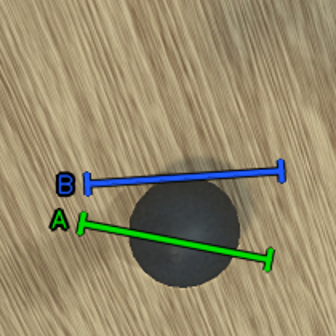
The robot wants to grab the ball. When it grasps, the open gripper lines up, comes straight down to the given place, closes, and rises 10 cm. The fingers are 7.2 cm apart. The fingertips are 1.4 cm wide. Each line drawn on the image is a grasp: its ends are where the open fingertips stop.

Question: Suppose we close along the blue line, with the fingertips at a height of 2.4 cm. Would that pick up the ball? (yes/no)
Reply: no
